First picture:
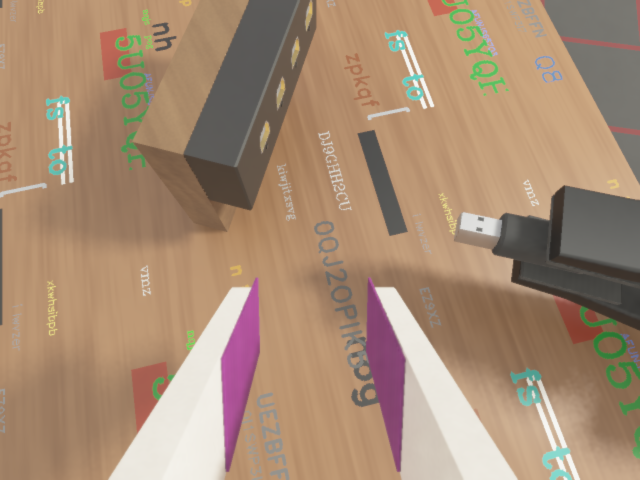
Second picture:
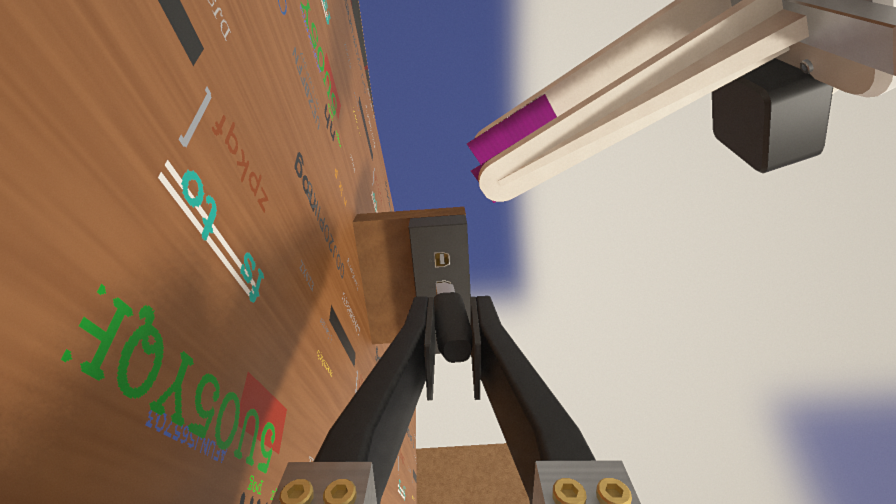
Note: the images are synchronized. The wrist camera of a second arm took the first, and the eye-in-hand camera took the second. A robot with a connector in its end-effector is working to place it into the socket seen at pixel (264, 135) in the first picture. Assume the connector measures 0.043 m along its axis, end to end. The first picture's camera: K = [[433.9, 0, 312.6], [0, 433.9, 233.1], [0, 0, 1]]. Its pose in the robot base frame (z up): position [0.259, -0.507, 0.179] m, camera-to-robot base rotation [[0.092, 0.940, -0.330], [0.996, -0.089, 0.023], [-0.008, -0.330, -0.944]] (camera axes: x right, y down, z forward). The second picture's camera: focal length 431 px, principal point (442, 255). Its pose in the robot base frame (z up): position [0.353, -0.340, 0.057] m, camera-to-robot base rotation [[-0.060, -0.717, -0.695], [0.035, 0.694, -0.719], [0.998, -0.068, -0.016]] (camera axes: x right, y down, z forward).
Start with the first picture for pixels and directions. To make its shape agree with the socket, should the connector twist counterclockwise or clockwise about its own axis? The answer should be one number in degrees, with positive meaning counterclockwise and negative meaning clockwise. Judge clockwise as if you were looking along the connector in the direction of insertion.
3
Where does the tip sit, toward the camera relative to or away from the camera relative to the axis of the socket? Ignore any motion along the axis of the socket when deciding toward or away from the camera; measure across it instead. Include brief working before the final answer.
The first picture: tip at (457, 225), socket at (264, 135)
The second picture: tip at (444, 291), socket at (442, 259)
Let g be the gap along the axis, d the offset away from the first picture's camera, and s the offset downward in the first picture
s ≈ 12.8 mm
In the first picture it looks 63.3 mm out along the axis: 0.97 g + 0.25 d - 0.01 s = 63.3
In the second picture it looks 0.7 mm across the axis (right is positive): -0.87 d - 0.5 s = 0.7
Solving: g = 67.5 mm, d = -8.2 mm
So: toward
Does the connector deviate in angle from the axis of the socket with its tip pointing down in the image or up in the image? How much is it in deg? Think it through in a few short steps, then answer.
Tip at (457, 225)
20 mm back along its center line: (525, 239)
If it were straight, that would be at (523, 241)
The difference has a component of 2.9 px up in the image
At about 3.33 px/mm, that's 2.9 / 3.33 = 0.9 mm
Its rear end leans asin(0.9 / 20) = 3° that way, so its tip points down in the image
So: down, 3°
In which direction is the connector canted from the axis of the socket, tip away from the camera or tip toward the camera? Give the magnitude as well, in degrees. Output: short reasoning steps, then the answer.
If it were straight, the connector would be seen about 102° from end-on
It's seen about 98° from end-on
Its rear end leans 102 - 98 = 4° toward the camera, so its tip points away from the camera
So: away, 4°
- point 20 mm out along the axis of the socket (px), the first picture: (321, 149)
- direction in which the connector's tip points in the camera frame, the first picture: [-0.96, -0.22, 0.17]
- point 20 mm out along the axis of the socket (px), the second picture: (442, 274)
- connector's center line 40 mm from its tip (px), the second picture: (456, 346)
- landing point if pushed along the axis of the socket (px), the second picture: (442, 235)
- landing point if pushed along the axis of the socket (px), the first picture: (249, 172)
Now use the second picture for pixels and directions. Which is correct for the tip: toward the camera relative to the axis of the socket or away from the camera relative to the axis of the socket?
toward
